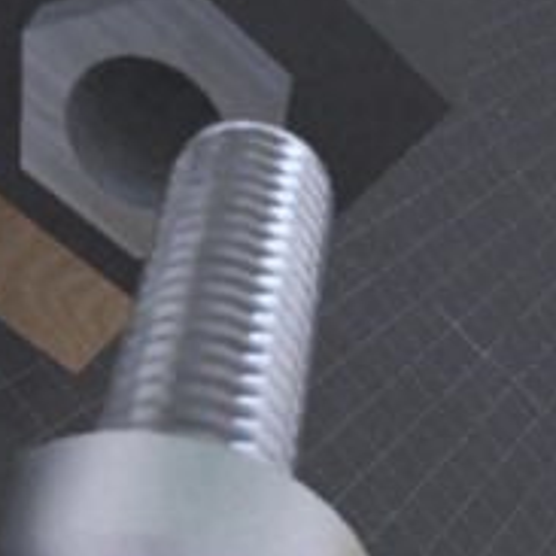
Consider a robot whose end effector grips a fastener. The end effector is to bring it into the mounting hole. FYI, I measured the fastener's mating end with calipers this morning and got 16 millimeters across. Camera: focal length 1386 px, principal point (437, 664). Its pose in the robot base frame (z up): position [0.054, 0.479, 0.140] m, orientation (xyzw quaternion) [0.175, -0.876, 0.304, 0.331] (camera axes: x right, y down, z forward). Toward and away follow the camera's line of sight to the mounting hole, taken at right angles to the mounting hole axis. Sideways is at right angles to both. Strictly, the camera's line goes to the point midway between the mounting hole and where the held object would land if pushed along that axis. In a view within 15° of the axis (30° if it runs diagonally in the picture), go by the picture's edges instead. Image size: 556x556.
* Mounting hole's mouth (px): (147, 137)
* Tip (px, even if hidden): (252, 192)
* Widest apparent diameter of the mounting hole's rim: 178 px
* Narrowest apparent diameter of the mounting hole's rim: 141 px
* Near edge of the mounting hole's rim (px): (175, 67)
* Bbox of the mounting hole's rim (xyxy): [65, 55, 229, 212]
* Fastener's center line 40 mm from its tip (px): (193, 470)
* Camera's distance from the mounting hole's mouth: 15.2 cm
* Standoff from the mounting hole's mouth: 8.2 mm
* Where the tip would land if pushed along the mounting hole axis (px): (269, 149)

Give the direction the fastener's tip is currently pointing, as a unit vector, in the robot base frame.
[0.06, -1.00, -0.05]

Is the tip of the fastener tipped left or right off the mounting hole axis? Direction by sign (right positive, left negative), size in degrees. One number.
-4.6

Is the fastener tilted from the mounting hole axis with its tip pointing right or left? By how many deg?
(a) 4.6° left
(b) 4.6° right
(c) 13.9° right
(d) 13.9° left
a

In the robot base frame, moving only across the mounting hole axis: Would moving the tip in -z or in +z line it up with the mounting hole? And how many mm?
-z, 8.1 mm

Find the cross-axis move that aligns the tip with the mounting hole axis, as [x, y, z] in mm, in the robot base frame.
[9.4, -0.1, -8.1]

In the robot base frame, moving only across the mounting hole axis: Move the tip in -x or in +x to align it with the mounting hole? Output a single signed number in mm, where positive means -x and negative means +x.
-9.4

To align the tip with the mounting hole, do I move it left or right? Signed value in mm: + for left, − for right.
11.2

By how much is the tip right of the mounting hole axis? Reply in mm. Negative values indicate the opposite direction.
11.2
